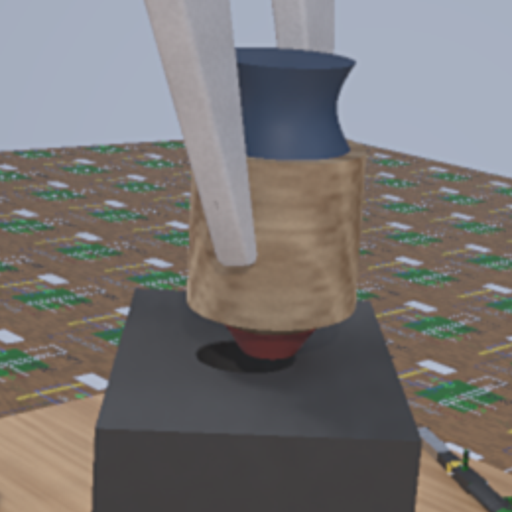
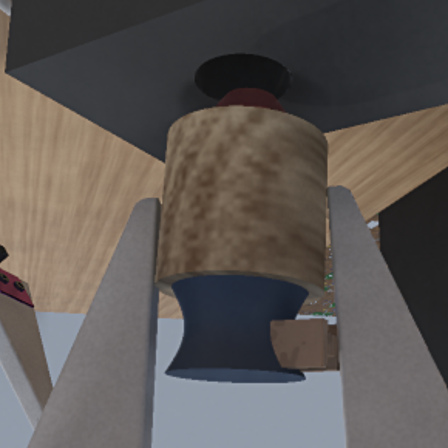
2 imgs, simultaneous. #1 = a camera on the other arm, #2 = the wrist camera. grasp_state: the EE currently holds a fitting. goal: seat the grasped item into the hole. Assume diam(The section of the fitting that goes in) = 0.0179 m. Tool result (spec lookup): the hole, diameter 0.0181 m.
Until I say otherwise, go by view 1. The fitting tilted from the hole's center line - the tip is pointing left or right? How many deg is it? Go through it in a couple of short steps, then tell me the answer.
Tip at (269, 348)
50 mm back along its center line: (283, 79)
If it were straight, that would be at (289, 77)
The difference has a component of 5.6 px left
At about 5.75 px/mm, that's 5.6 / 5.75 = 1.0 mm
Its back end leans asin(1.0 / 50) = 1° that way, so its tip points right
So: right, 1°

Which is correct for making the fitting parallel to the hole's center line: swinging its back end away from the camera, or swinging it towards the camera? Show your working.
If it were straight, the fitting would be seen about 71° from end-on
It's seen about 69° from end-on
Its back end leans 71 - 69 = 2° towards the camera, so its tip points away from the camera
So: away

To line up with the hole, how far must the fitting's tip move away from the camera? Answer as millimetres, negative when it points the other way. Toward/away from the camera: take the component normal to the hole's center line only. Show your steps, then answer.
View 1: tip at (269, 348), hole at (245, 356)
View 2: tip at (251, 101), hole at (243, 81)
Let g be the gap along the axis, d the offset away from view 1's camera, and s the offset to the right in view 1
s ≈ 4.2 mm
In view 1 it looks 1.6 mm out along the axis: 0.95 g + 0.33 d = 1.6
In view 2 it looks 1.5 mm across the axis (right is positive): 0.87 d + 0.49 s = 1.5
Solving: g = 1.9 mm, d = -0.6 mm
So: 0.6
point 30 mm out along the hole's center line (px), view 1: (256, 197)
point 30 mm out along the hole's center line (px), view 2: (243, 230)
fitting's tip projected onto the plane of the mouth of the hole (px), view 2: (251, 91)
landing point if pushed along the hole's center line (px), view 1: (268, 358)
